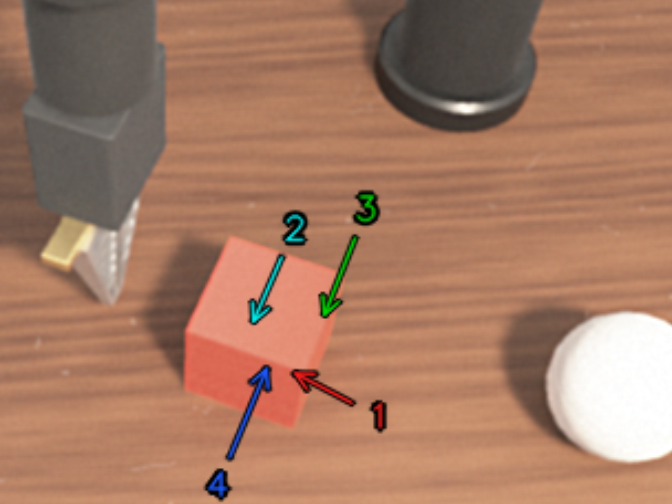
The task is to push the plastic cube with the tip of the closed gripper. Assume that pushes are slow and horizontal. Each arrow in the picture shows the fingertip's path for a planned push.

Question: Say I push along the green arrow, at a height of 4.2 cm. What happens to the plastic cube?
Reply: It slides, and turns clockwise by about 25° (seen from above).
